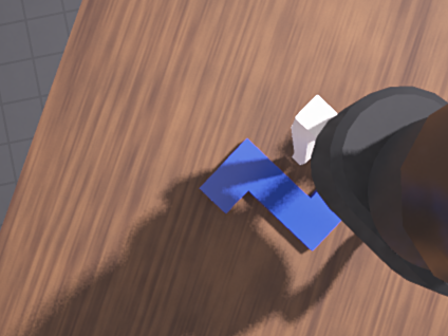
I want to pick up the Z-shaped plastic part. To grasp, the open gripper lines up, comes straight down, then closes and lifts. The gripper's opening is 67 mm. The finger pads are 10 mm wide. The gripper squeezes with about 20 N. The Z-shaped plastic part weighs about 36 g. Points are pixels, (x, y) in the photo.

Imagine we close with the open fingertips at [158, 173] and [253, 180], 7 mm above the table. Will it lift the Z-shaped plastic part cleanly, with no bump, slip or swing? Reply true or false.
false
